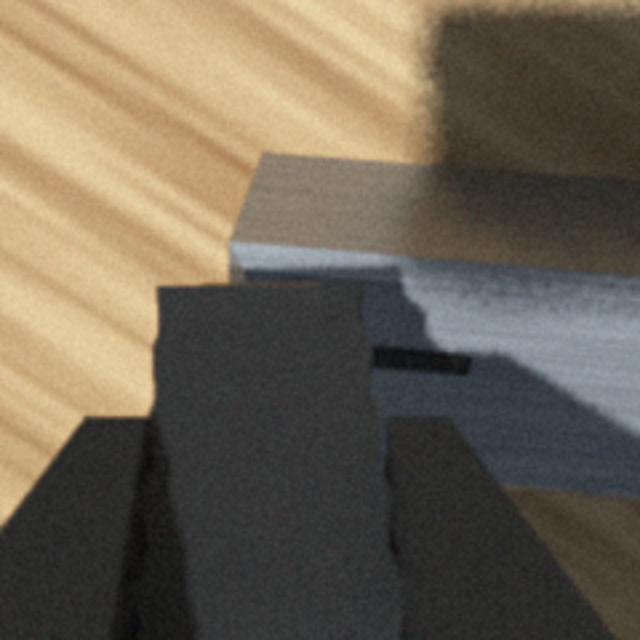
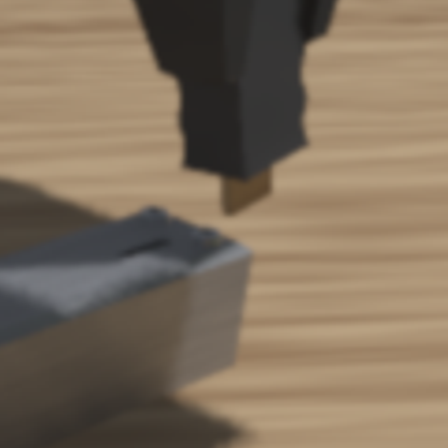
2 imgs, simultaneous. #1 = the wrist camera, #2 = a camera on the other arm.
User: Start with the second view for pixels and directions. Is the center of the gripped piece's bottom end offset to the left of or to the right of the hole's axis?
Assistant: Right

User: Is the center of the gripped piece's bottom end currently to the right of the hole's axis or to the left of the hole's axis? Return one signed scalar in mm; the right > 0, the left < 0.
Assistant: 14.3
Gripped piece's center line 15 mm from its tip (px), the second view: (242, 112)
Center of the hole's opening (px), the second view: (145, 248)
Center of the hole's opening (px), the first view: (407, 359)
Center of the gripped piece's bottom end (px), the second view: (247, 204)
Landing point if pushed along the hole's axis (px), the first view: (271, 251)
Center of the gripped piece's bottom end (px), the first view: (258, 292)

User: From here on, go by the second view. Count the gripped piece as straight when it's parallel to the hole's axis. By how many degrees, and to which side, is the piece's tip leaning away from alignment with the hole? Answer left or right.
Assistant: 11 degrees, right

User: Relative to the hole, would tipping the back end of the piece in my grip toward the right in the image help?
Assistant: Yes
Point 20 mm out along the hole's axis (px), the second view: (160, 126)
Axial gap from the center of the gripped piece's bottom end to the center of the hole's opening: 7.6 mm
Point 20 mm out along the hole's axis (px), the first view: (393, 494)
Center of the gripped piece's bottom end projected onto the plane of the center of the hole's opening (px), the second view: (240, 249)
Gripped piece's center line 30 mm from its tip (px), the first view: (266, 564)
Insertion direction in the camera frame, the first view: [0.13, -0.31, 0.94]

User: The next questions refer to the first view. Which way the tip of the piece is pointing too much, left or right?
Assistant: It points too much to the left.

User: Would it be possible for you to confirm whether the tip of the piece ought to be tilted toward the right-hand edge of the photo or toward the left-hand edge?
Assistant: It ought to be tilted toward the right-hand edge.

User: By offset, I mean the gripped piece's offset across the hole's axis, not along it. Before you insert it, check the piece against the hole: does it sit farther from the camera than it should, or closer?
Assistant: Closer

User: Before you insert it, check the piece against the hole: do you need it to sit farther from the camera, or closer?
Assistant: Farther
